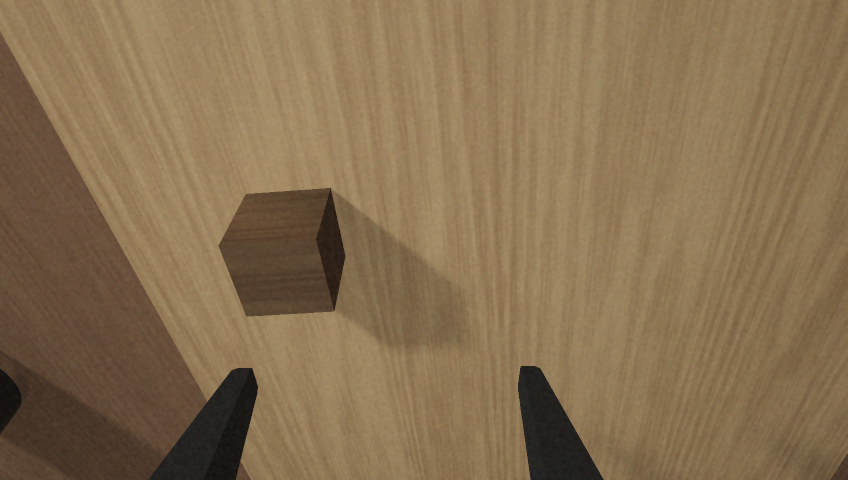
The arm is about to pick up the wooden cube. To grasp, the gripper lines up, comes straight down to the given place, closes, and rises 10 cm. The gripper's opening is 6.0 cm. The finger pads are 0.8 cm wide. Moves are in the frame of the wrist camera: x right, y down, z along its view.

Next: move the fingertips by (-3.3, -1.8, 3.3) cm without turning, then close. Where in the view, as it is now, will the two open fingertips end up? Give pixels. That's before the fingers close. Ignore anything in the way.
(179, 287) and (385, 285)

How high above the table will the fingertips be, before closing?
3.1 cm

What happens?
The fingers miss it, and close on air.

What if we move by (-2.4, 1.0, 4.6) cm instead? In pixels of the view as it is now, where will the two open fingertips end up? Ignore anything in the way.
(226, 369) and (415, 368)

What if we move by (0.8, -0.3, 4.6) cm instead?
(327, 330) and (518, 329)

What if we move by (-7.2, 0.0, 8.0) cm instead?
(132, 322) and (290, 321)

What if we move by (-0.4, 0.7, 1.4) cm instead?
(258, 390) and (494, 388)

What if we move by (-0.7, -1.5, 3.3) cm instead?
(266, 294) and (473, 293)

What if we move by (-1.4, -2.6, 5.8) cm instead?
(267, 254) and (445, 253)
